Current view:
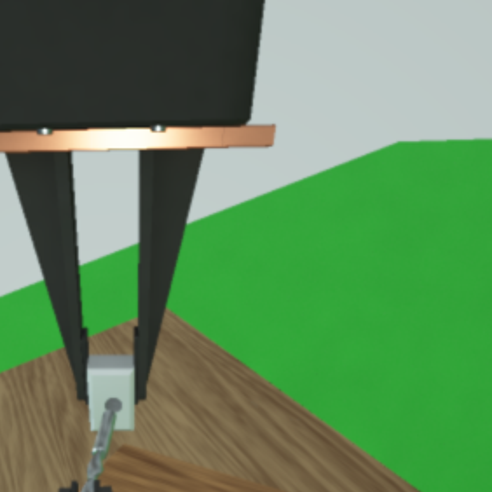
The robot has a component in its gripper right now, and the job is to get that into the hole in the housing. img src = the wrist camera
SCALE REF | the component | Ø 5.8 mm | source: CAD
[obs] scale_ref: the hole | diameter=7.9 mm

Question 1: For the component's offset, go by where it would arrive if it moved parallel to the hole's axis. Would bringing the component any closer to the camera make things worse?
Yes

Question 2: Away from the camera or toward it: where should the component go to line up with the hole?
Away from it

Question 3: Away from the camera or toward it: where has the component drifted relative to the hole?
Toward it

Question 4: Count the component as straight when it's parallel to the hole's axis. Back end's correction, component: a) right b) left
a

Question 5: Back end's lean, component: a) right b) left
b

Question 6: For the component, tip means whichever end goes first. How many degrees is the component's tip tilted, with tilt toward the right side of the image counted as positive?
6°

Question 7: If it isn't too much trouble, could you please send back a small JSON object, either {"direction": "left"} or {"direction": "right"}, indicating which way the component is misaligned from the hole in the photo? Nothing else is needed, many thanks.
{"direction": "left"}

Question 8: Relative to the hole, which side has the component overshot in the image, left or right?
Left
